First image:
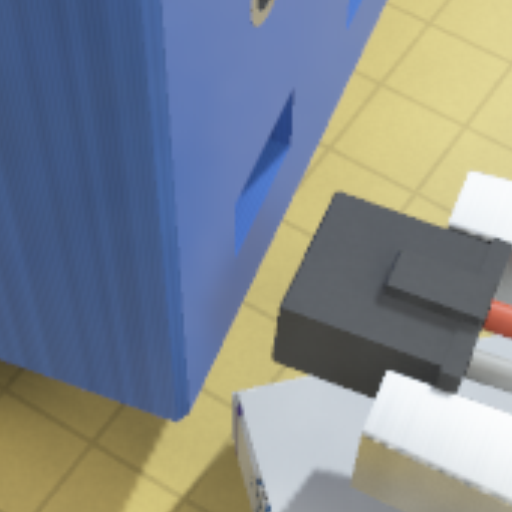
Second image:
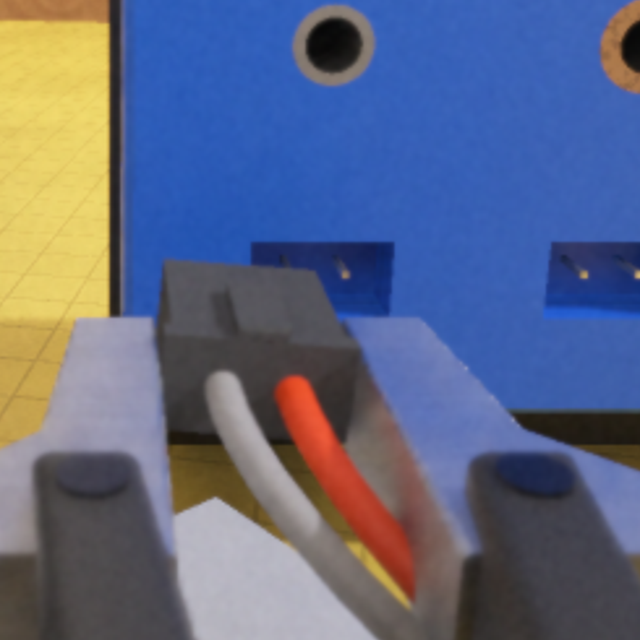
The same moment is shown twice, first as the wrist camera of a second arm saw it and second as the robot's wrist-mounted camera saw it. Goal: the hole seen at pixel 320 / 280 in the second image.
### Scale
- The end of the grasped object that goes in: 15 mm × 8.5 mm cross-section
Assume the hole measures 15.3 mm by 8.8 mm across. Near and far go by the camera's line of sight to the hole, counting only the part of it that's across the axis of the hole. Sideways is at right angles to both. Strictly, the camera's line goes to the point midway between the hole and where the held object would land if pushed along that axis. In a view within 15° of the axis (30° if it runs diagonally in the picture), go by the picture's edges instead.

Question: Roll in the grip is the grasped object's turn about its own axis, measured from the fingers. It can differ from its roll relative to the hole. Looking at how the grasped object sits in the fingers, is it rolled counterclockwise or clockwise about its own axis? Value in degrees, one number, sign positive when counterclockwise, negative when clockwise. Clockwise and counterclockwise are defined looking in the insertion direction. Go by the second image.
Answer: -5
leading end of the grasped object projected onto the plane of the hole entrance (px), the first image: (224, 248)
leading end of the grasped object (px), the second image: (233, 302)
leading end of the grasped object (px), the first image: (302, 275)
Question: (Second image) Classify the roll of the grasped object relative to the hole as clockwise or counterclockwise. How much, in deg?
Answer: clockwise, 5°
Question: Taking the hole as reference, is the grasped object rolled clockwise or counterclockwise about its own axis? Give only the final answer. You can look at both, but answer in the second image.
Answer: clockwise
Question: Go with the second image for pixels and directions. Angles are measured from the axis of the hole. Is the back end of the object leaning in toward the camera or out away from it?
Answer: away
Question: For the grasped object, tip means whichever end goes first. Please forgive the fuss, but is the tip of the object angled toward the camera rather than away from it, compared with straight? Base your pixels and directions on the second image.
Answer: Yes
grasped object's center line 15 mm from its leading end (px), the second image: (253, 375)
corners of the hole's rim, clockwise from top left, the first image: (293, 86), (290, 145), (235, 258), (235, 204)
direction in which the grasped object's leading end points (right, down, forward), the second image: [0.00, -0.29, 0.96]
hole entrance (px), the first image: (264, 173)
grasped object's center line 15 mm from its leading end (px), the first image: (453, 329)
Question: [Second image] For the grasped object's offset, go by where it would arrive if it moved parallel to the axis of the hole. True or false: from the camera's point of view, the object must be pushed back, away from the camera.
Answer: True
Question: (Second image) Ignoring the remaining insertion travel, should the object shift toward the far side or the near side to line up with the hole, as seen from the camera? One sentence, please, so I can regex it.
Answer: It should shift toward the far side.
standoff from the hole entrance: 8.0 mm
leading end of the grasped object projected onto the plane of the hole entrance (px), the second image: (225, 274)
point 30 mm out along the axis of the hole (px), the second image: (394, 416)
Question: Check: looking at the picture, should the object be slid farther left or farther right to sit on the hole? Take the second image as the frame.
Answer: Farther right
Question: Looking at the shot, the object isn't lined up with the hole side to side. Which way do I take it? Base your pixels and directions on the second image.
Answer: Right
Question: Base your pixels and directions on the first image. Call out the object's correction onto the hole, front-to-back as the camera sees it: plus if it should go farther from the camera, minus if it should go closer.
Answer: +6.5 mm
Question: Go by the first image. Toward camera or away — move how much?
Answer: 6.5 mm away from the camera.
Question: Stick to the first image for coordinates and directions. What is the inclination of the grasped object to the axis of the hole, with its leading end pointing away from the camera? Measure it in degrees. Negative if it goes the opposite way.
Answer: -2
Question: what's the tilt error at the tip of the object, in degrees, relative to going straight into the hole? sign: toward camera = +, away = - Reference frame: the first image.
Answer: +2°
